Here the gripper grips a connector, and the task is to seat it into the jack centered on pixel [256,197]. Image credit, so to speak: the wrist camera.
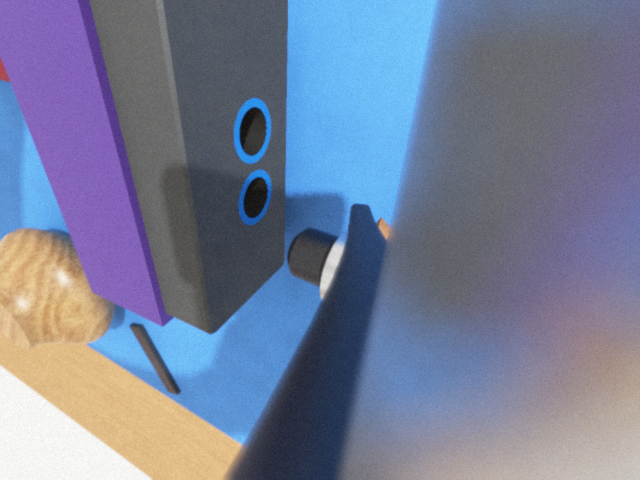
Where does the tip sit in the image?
[297, 249]
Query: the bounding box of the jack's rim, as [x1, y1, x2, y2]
[243, 177, 267, 218]
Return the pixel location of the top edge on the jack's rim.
[262, 177]
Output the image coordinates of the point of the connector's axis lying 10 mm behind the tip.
[327, 261]
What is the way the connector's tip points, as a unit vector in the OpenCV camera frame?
[-0.86, -0.31, 0.41]
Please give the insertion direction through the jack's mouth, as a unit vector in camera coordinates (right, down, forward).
[-0.90, -0.28, 0.33]
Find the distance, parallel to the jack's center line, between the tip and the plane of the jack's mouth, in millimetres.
30 mm
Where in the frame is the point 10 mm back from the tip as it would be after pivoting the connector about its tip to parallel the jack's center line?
[328, 259]
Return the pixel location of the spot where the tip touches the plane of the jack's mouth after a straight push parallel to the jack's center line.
[216, 222]
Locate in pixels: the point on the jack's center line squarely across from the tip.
[328, 218]
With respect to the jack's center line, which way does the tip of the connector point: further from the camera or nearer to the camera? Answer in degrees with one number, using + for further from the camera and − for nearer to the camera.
5
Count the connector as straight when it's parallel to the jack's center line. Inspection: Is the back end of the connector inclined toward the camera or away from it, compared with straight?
The back end is inclined 5° toward the camera.
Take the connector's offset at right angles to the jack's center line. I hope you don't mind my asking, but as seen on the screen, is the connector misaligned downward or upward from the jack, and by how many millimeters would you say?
Downward, 12 mm
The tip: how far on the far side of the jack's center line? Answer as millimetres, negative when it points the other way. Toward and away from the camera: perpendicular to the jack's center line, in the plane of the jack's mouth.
-19
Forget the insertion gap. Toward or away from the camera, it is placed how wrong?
Too much toward the camera
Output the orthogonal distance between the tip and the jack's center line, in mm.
22
